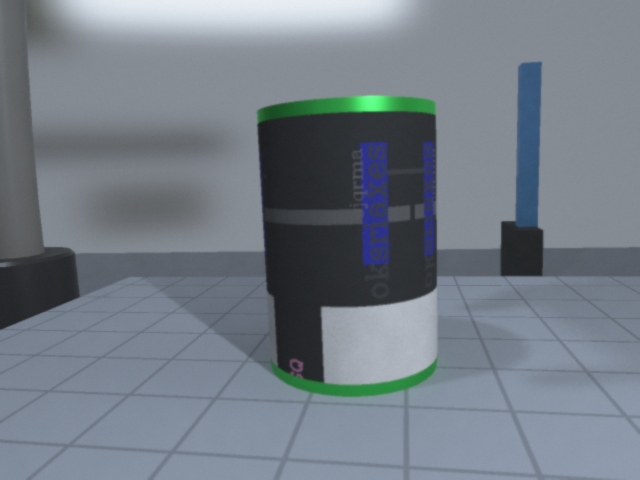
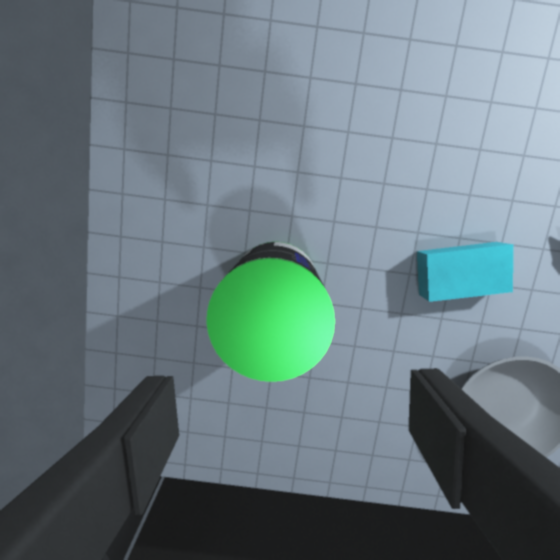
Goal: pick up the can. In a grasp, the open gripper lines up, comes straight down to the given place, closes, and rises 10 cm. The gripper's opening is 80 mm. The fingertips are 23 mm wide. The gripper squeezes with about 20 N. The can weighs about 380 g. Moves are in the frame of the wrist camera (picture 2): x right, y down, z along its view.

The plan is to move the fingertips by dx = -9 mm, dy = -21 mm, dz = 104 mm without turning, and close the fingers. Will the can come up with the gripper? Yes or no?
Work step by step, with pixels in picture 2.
Open fingertips: (209, 315) and (334, 311)
Their height above the table: 88 mm
Way in: clear.
The fingers overlap it by 22 mm from their tips.
Width at the pads: 73 mm
Once gripped, the pads press on it head-on.
Weight: about 380 g
Center of mass: (273, 298), 2 mm horizontally from the middle of where it's gripped
The pads can hold that.
Answer: Yes
